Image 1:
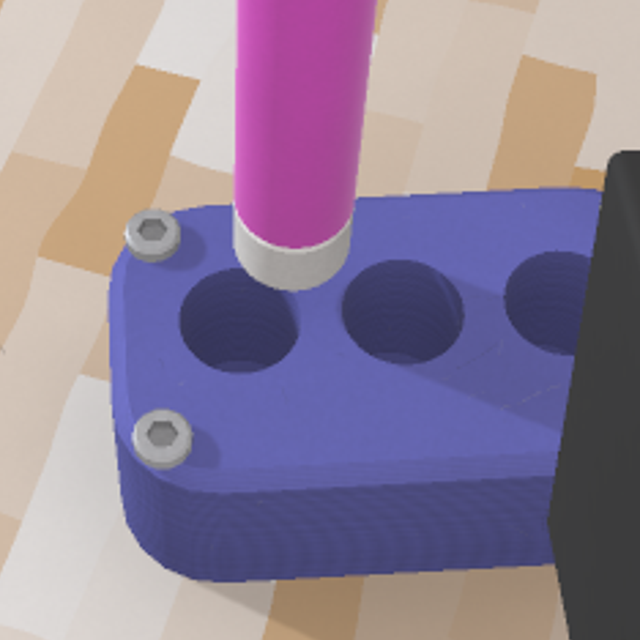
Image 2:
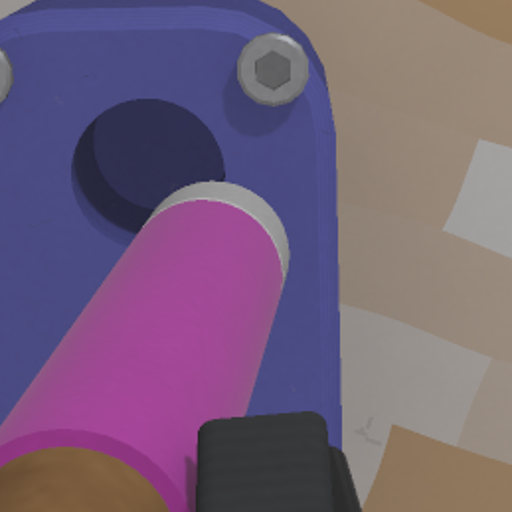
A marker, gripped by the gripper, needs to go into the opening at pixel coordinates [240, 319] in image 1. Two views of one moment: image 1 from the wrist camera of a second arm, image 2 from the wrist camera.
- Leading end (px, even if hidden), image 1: (291, 243)
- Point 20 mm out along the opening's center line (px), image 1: (240, 221)
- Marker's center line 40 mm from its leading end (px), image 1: (304, 35)
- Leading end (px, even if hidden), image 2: (215, 252)
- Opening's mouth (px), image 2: (148, 174)
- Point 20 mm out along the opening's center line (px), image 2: (131, 213)
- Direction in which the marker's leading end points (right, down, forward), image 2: [0.02, -0.19, 0.98]
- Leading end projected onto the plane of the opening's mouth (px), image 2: (218, 240)
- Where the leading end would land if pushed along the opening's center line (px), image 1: (290, 271)

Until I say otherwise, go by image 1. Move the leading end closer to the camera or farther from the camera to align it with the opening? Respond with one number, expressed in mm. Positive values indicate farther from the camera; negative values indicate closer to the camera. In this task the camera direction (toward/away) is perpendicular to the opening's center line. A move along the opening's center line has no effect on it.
-6.6

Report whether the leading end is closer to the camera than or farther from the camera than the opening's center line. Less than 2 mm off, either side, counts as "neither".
Farther

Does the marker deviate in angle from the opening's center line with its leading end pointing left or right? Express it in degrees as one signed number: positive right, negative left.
-1

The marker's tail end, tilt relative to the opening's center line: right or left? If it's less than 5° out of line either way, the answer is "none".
none

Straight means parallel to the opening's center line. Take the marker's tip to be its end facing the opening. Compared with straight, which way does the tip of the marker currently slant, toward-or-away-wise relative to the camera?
Away from the camera

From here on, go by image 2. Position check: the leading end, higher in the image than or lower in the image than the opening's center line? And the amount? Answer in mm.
Lower, 6.0 mm
